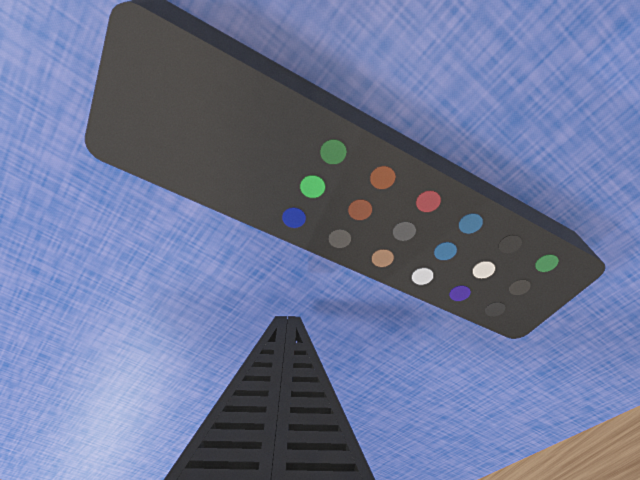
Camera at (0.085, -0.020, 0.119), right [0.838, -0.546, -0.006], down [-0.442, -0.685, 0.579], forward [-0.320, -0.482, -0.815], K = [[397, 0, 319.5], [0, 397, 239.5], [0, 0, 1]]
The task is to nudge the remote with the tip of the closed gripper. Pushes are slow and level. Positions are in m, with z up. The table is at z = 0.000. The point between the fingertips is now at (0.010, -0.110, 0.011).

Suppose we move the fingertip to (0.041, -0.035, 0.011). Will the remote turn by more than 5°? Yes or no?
Yes

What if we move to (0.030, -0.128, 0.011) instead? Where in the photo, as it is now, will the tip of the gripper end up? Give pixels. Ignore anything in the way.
(354, 330)

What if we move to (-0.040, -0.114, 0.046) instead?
(175, 453)
